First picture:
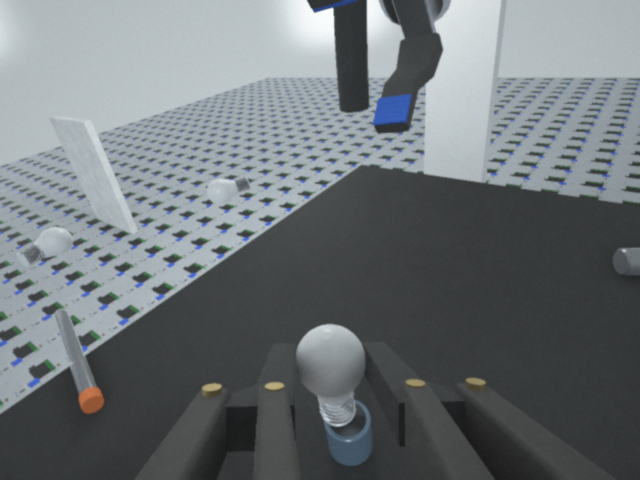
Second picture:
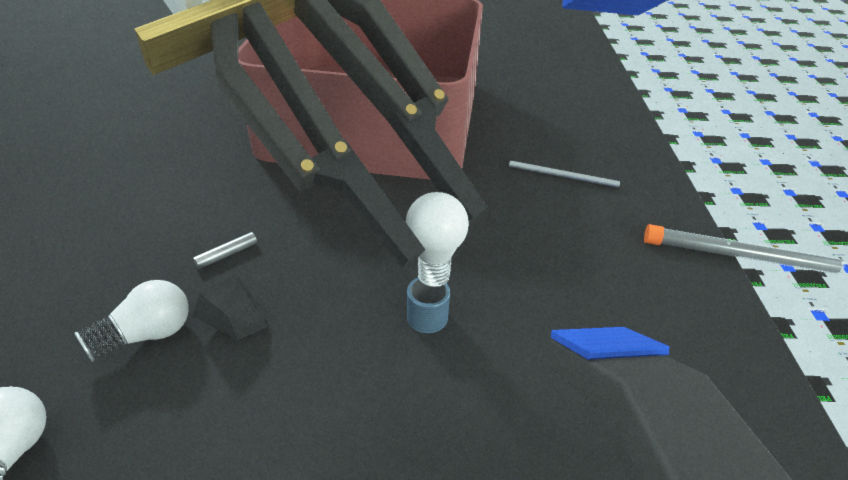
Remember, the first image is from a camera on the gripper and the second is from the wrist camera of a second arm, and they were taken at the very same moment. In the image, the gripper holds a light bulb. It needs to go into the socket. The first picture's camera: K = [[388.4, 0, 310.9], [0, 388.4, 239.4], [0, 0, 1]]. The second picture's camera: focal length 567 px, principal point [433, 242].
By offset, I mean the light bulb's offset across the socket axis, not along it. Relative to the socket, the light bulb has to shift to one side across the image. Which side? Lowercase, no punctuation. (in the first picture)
right

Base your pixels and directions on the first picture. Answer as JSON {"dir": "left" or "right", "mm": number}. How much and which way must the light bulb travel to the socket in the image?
{"dir": "right", "mm": 3.2}

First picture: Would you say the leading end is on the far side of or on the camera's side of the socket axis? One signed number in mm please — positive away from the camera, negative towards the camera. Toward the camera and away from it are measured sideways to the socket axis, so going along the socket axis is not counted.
-0.5
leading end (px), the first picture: [338, 411]
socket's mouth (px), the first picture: [347, 418]
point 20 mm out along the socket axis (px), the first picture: [342, 386]
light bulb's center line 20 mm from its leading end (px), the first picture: [333, 378]
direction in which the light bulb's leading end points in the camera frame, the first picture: [0.13, 0.84, 0.53]
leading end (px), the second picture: [433, 276]
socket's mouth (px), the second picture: [428, 290]
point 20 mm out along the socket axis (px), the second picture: [430, 257]
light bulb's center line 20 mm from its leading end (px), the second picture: [435, 241]
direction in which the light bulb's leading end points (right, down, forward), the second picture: [-0.04, 0.74, 0.67]
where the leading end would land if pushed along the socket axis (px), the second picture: [433, 286]
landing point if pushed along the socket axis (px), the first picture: [339, 420]
